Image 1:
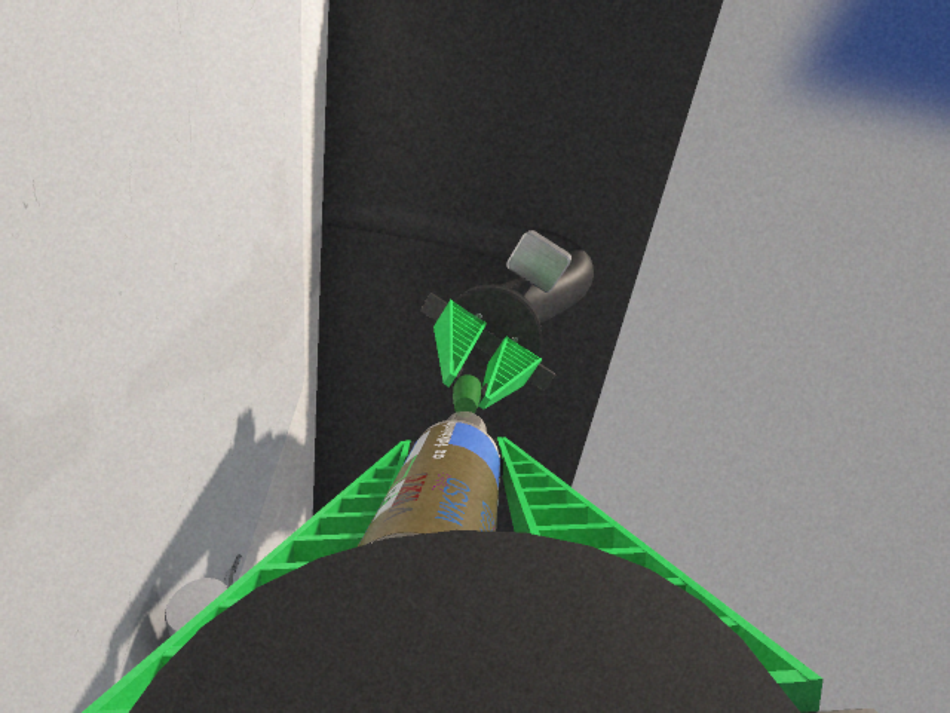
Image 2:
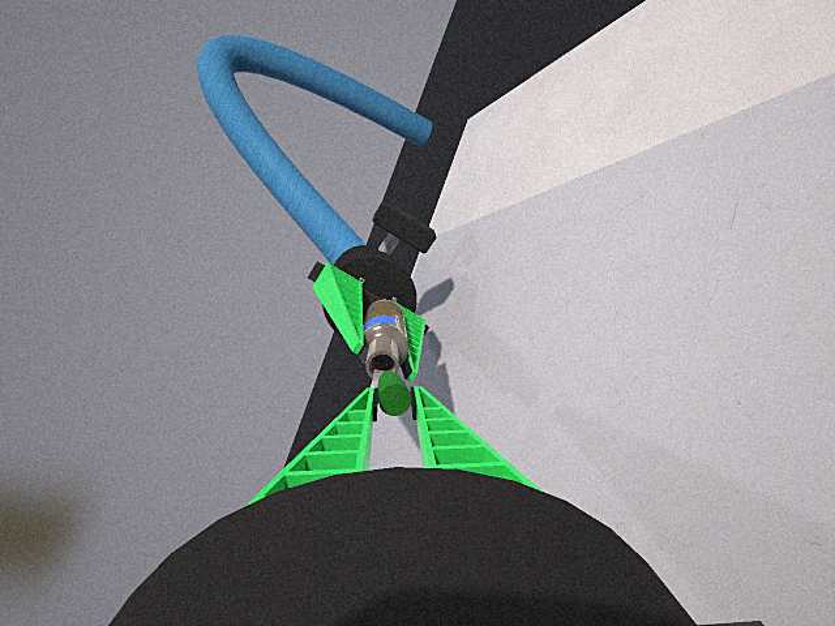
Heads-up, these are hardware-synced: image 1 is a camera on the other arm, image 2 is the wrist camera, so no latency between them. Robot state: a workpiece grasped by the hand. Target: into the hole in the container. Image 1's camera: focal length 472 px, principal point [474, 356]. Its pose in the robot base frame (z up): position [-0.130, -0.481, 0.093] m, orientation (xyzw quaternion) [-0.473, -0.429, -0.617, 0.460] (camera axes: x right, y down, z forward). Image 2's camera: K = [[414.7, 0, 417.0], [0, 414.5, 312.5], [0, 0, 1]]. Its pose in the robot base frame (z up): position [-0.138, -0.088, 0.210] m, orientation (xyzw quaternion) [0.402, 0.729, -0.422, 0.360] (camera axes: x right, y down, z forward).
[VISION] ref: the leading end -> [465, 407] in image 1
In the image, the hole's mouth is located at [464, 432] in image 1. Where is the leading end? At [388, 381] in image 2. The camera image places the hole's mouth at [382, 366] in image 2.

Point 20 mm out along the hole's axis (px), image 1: [469, 417]
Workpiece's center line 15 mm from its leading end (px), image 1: [466, 395]
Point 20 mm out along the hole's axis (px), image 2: [381, 380]
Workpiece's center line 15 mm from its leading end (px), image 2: [392, 391]
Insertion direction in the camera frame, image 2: [-0.06, -0.23, 0.97]
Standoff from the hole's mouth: 24.9 mm
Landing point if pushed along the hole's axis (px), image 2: [389, 363]
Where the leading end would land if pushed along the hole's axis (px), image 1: [459, 424]

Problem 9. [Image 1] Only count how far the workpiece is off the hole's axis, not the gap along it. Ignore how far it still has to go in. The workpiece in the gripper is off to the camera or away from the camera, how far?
To the camera, 2.6 mm.

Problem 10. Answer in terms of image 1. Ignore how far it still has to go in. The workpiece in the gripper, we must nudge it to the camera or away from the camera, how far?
Away from the camera, 2.6 mm.

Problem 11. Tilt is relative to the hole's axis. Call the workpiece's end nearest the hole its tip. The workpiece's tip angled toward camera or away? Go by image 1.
away

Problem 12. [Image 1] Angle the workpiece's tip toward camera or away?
toward

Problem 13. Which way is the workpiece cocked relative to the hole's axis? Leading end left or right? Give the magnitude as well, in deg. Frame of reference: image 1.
5° right

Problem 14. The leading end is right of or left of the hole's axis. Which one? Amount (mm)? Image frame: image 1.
3.1 mm left

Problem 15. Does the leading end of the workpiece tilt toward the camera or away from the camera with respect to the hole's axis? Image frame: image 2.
Away

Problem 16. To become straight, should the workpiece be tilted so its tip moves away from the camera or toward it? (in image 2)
It should be tilted so its tip moves toward the camera.
